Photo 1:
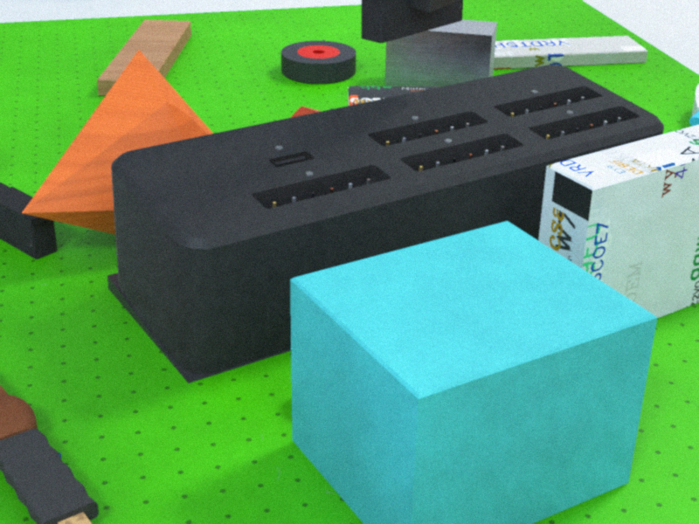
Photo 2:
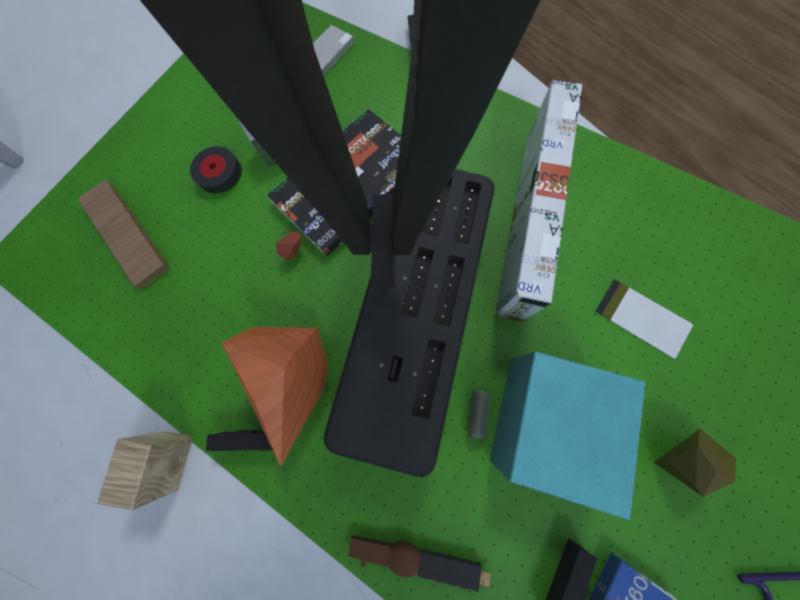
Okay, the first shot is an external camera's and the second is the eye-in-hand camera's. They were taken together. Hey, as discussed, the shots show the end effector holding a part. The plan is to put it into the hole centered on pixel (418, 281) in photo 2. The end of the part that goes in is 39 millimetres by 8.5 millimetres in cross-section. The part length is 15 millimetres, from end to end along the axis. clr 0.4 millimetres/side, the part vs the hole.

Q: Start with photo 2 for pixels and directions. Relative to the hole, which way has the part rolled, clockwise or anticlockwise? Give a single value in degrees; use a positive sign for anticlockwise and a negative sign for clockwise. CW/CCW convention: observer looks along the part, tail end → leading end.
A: 15

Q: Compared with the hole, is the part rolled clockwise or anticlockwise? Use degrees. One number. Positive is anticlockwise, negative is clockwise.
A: 15

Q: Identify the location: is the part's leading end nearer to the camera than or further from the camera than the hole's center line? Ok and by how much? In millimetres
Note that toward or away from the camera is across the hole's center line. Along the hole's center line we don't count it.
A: 7 mm further

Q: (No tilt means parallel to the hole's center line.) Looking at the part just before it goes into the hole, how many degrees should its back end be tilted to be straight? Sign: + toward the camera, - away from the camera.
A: +2°

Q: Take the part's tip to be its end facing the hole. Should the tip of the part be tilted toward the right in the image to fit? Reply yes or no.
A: no

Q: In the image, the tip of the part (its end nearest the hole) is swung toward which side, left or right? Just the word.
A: right
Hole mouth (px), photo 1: (429, 128)
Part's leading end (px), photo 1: (413, 29)
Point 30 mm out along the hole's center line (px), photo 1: (439, 34)
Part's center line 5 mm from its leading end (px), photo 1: (413, 13)
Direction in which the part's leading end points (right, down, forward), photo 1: [0.00, 0.90, 0.44]
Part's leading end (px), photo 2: (386, 249)
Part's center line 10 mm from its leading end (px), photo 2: (383, 239)
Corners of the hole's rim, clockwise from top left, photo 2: (418, 246), (434, 250), (417, 318), (400, 314)
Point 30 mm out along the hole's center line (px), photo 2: (423, 262)
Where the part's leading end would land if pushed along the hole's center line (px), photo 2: (387, 266)
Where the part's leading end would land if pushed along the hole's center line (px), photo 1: (406, 102)

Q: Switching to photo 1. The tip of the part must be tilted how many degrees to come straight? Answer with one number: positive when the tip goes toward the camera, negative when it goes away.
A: -6°

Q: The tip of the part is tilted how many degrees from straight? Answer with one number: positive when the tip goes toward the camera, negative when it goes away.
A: +6°

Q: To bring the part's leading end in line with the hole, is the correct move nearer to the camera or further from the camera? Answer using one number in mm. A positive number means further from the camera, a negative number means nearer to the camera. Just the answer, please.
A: -17

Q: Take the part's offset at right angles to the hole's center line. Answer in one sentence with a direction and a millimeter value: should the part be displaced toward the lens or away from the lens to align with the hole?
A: It should be displaced 17 mm toward the lens.
